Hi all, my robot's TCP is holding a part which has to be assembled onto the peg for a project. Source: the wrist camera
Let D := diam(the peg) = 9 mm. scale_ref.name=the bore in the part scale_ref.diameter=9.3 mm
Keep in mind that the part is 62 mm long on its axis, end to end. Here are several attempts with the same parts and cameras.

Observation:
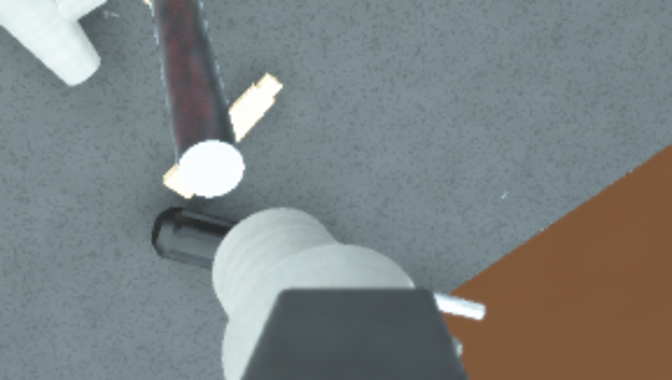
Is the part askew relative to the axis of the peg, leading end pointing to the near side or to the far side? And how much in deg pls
9° to the far side
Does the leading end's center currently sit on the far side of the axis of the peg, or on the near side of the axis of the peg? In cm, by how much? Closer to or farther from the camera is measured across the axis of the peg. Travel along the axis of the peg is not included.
0.13 cm to the far side
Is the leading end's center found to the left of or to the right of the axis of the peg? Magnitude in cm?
0.50 cm right
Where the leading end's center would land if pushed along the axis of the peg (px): (248, 168)
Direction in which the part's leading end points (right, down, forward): [-0.35, -0.36, 0.87]

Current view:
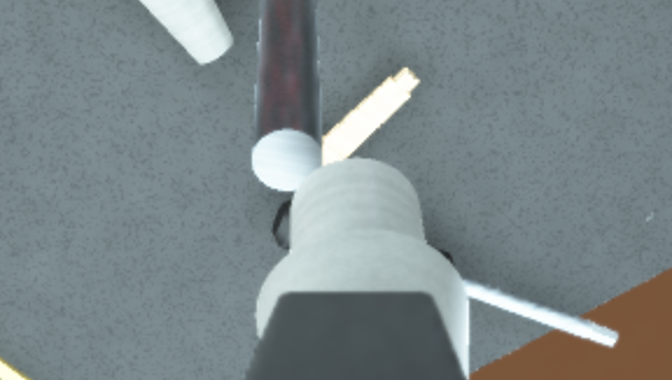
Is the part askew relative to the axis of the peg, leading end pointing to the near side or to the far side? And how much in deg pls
0°
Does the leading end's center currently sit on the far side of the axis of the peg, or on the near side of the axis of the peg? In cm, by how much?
0.28 cm to the far side
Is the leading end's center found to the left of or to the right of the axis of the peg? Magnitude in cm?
0.80 cm right
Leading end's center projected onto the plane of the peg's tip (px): (352, 177)
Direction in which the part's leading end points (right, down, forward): [-0.05, -0.55, 0.83]

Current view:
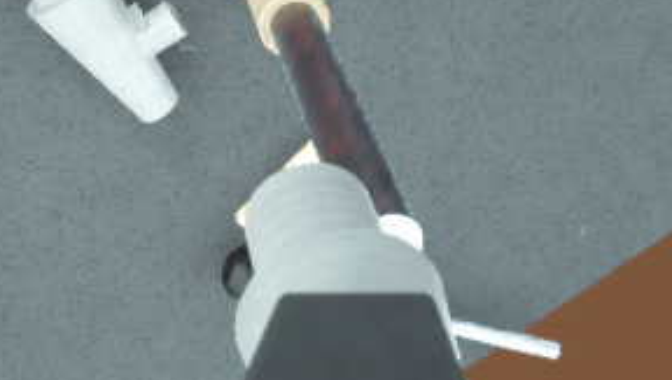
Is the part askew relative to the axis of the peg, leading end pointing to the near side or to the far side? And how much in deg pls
0°
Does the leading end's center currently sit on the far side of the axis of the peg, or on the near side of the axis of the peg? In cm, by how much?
0.84 cm to the near side
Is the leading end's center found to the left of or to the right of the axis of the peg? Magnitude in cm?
0.80 cm left
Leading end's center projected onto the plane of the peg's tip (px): (307, 216)
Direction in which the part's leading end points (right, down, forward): [-0.22, -0.53, 0.82]

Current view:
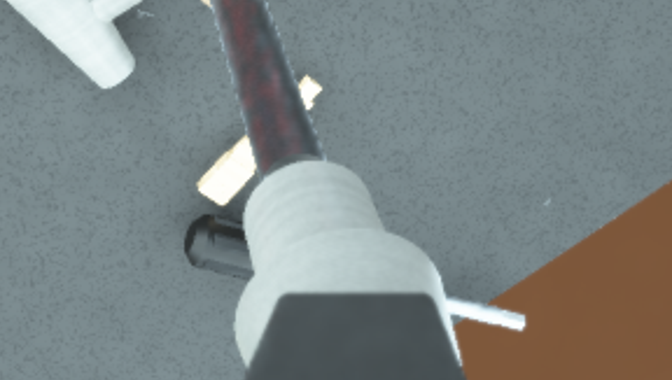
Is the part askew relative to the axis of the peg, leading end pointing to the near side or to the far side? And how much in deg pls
0°
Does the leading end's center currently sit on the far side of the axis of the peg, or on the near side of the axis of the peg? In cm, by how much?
0.00 cm
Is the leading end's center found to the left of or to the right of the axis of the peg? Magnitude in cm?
0.00 cm
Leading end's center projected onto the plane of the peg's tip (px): (297, 184)
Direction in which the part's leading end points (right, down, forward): [-0.22, -0.54, 0.82]

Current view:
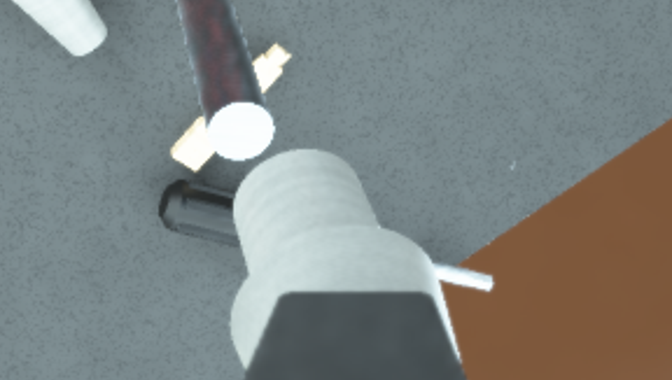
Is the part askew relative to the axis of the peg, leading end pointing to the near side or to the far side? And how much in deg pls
3° to the near side
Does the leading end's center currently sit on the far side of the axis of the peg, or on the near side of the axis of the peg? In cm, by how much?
0.15 cm to the near side
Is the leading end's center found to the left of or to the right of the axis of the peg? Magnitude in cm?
0.42 cm right
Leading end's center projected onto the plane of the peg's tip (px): (267, 113)
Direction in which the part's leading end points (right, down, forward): [-0.25, -0.58, 0.77]

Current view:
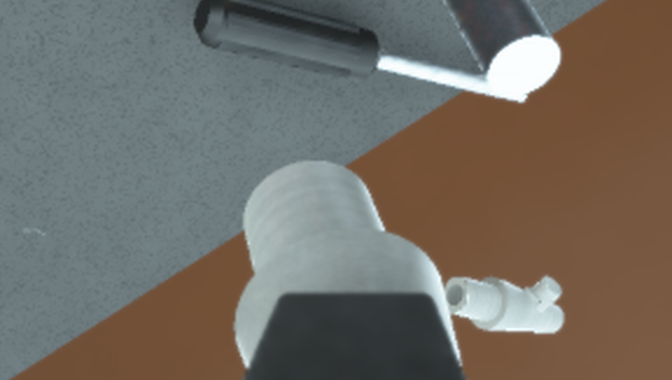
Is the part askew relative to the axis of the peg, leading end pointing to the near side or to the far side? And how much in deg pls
16° to the far side
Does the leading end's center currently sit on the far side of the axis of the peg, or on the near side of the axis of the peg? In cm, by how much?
0.51 cm to the far side
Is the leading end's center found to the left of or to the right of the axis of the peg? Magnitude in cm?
3.06 cm left
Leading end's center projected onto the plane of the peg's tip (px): (302, 201)
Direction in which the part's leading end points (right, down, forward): [-0.22, -0.54, 0.82]

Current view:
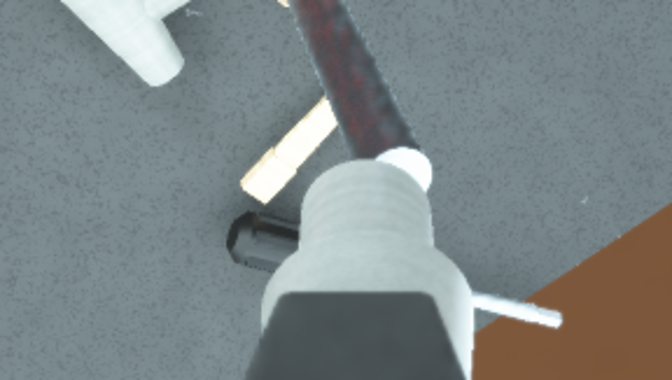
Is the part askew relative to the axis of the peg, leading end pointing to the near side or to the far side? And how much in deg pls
4° to the far side
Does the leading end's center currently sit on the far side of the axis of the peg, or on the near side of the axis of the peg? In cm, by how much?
0.23 cm to the near side
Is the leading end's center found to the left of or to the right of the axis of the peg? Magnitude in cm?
0.54 cm left
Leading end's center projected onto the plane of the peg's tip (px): (353, 181)
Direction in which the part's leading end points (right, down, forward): [-0.01, -0.55, 0.84]

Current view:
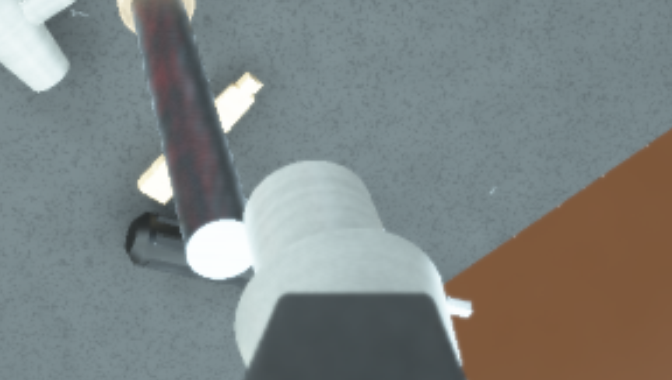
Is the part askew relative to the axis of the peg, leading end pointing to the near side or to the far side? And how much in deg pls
3° to the far side
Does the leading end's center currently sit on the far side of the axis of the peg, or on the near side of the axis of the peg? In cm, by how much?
0.26 cm to the near side
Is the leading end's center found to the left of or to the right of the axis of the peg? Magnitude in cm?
1.10 cm right
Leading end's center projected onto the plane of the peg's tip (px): (304, 205)
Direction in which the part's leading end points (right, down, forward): [-0.22, -0.54, 0.82]
